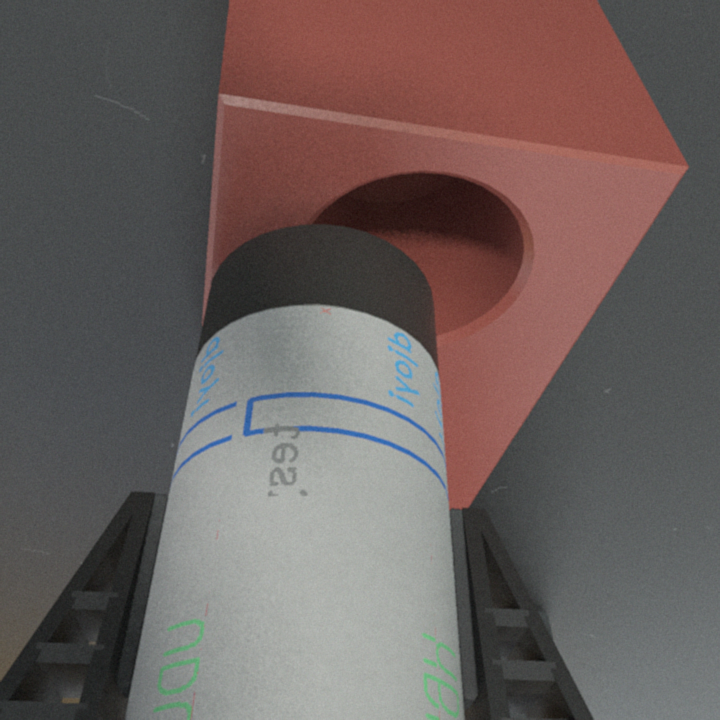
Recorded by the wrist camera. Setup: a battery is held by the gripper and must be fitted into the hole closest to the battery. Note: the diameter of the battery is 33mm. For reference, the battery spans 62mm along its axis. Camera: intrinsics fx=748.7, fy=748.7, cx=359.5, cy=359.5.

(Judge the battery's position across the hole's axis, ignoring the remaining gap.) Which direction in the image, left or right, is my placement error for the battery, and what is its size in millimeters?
Left, 13.8 mm
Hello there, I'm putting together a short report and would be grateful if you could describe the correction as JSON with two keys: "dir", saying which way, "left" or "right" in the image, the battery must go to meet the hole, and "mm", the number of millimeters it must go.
{"dir": "right", "mm": 13.8}
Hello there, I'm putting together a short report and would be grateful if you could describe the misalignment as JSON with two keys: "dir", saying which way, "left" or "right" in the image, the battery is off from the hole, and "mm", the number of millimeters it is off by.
{"dir": "left", "mm": 13.8}
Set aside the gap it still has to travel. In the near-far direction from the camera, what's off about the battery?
It's too far from the camera.
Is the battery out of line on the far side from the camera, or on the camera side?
On the far side from the camera, 0.8 mm.
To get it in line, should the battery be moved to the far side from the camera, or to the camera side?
To the camera side, 0.8 mm.
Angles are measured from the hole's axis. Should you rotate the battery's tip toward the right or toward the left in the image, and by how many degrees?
Toward the left, 3.8°
